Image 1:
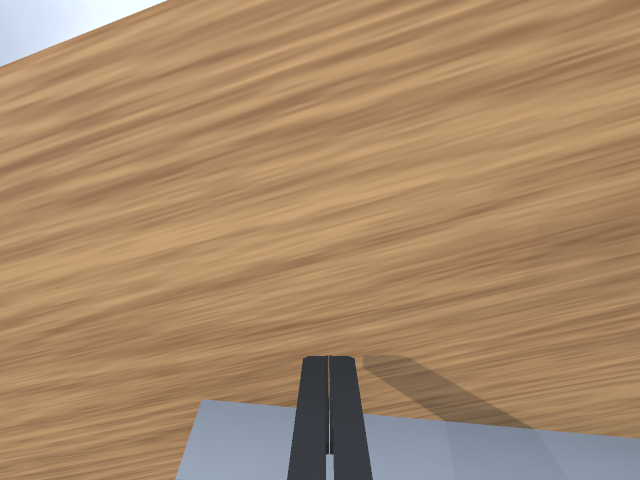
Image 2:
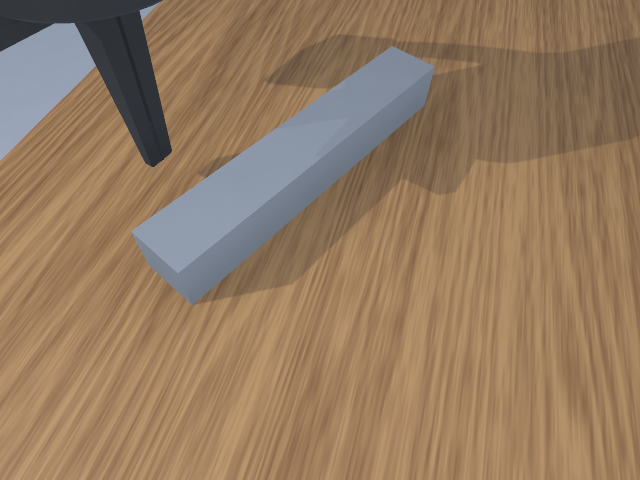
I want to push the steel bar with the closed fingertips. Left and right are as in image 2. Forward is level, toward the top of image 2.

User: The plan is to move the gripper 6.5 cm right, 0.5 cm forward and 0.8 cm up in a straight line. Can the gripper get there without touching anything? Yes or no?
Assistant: No
